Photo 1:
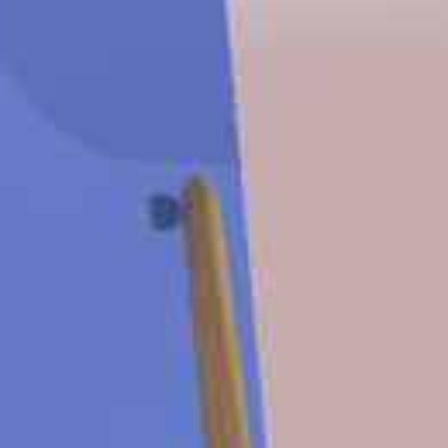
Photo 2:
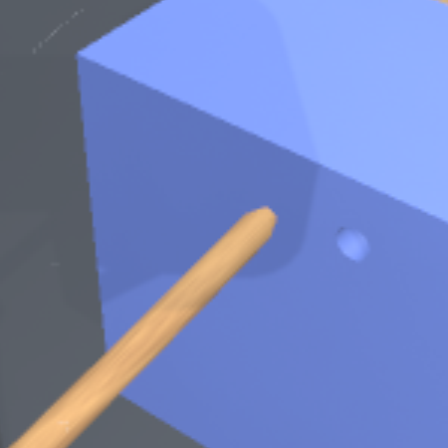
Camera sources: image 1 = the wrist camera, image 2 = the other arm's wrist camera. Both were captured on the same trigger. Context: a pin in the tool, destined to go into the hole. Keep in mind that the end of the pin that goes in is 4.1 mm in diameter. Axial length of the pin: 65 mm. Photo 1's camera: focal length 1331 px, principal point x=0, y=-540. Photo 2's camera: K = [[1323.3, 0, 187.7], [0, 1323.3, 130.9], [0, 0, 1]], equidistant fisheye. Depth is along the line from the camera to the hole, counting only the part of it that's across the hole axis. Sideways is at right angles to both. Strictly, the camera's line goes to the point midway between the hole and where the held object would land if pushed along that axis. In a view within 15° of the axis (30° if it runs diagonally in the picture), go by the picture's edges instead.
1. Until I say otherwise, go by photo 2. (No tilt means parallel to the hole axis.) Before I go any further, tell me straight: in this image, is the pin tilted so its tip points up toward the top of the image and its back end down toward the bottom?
Yes
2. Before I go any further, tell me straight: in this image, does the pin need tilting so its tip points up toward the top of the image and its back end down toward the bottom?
No
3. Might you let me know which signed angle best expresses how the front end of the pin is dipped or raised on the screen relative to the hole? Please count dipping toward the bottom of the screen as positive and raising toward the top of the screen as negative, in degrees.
-5°
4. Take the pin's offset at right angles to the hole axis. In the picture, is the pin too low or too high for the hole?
It's too high in the picture.
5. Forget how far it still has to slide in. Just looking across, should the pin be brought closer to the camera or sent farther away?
closer
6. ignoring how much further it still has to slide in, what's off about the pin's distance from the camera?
it's too far
